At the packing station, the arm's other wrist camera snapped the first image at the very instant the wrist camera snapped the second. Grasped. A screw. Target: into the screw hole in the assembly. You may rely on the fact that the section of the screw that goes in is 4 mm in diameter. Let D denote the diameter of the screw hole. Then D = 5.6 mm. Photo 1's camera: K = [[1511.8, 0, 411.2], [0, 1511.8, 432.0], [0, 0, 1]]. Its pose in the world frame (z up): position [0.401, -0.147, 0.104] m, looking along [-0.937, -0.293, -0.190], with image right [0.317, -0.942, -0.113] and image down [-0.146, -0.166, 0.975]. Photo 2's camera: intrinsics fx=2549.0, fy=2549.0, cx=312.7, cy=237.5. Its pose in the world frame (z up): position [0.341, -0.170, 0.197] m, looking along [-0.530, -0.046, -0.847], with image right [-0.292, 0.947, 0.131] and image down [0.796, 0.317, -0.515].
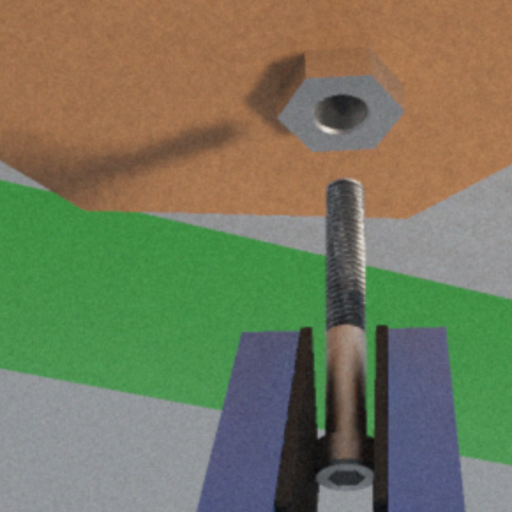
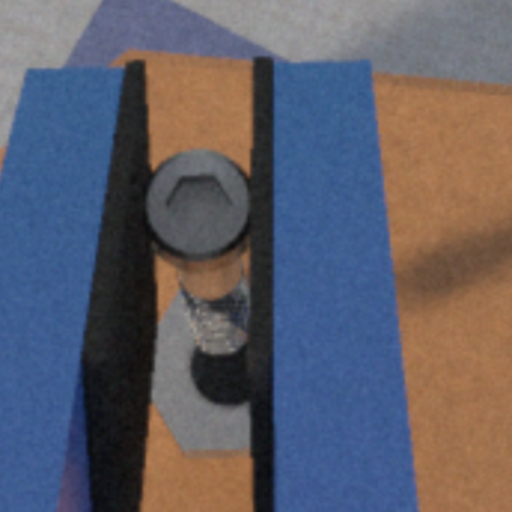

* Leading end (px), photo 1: (344, 188)

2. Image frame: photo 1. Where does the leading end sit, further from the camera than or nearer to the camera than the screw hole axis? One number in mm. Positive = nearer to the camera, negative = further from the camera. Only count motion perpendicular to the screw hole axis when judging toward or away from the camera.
-1.0

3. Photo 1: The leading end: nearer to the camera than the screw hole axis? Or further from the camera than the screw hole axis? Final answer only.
Further
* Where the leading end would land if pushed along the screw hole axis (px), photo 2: (229, 351)
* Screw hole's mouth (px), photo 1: (341, 114)
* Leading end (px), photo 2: (220, 326)

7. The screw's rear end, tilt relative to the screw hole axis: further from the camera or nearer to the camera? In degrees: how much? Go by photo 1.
0 degrees
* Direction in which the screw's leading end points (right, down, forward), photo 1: [-0.03, -0.88, 0.48]
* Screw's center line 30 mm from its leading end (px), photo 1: (346, 449)
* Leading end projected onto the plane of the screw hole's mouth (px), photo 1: (341, 121)

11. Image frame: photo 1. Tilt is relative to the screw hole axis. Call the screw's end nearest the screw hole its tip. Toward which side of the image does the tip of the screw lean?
Right

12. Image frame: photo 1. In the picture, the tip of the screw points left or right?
right
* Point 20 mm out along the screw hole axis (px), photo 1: (350, 273)
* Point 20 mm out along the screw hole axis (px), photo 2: (205, 307)
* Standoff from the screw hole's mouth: 8.9 mm
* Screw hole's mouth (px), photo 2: (229, 366)
